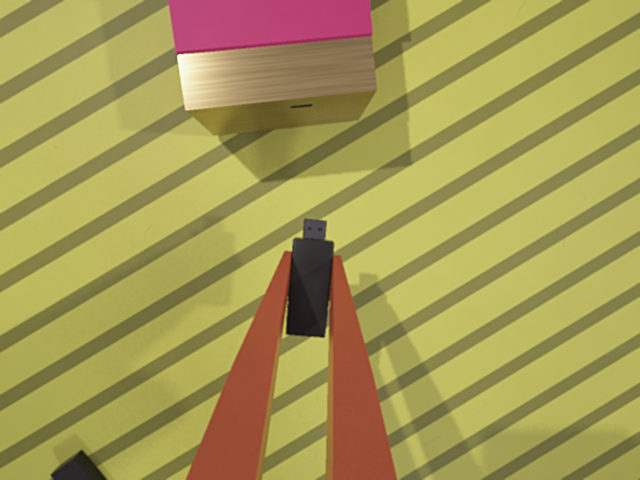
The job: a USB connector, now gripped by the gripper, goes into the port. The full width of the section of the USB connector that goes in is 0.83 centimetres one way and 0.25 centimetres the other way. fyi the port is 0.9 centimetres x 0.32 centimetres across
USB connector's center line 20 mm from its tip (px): [310, 275]

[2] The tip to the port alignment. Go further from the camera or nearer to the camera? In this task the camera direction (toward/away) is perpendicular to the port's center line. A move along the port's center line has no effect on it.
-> Further

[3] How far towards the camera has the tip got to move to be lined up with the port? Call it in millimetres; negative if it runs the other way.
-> -15.6
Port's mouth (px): [301, 106]
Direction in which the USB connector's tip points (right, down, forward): [0.09, -0.99, -0.08]

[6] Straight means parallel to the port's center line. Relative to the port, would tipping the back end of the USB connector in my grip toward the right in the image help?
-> Yes

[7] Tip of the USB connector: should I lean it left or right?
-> Left.
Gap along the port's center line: 44.0 mm
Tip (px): [315, 219]
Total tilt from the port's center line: 12°
